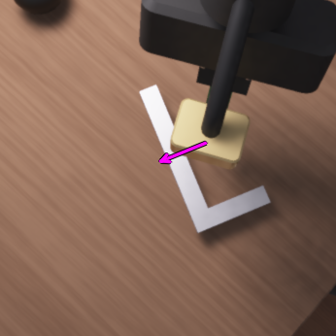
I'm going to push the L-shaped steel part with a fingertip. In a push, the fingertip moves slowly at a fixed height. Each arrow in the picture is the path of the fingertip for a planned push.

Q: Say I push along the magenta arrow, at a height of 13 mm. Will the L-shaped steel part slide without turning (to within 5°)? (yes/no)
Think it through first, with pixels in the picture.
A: The push goes from (205, 143) to (161, 161).
In the picture, it goes mostly left.
The center of mass is at (193, 171).
The push's line passes above the center of mass.
Pushing left, above the center of mass, turns it counterclockwise.
Answer: no
